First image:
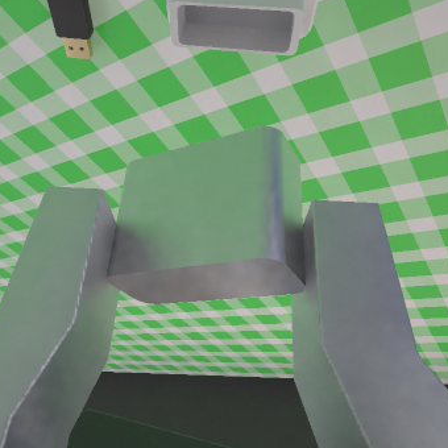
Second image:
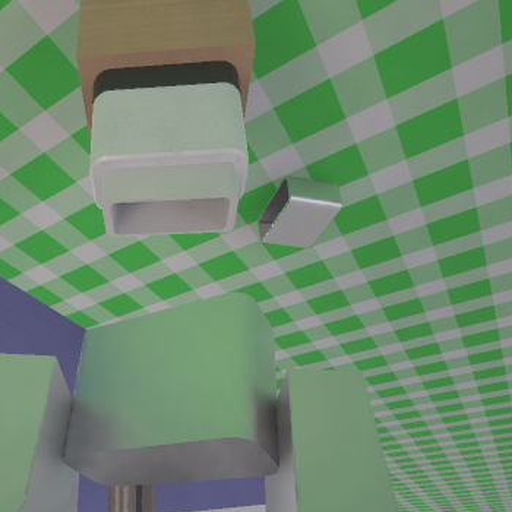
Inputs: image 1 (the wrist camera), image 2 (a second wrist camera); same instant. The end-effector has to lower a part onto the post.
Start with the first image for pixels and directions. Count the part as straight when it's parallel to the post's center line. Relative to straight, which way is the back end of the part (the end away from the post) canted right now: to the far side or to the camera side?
Far side
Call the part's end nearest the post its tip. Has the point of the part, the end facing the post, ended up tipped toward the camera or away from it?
Toward the camera
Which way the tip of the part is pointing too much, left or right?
It points too much to the left.
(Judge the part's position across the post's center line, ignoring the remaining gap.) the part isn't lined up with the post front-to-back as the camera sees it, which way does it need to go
forward, toward the camera
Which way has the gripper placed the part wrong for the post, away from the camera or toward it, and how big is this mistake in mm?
Away from the camera, 7.2 mm.
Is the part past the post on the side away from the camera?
Yes
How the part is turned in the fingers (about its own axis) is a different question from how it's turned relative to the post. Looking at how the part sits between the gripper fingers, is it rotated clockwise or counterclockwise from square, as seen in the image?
Counterclockwise
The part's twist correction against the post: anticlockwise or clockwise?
The twist correction is clockwise.
